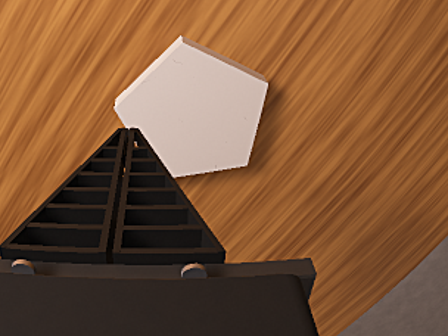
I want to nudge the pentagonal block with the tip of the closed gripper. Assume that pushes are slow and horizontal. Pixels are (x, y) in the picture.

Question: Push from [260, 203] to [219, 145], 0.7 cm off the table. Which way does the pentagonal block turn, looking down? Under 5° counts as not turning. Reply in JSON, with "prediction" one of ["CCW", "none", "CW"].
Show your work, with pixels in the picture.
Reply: In the picture, it goes mostly up.
The center of mass is at [193, 113].
The push's line passes through the center of mass.
Pushing up, through the center of mass, slides it with almost no turn.
Answer: {"prediction": "none"}
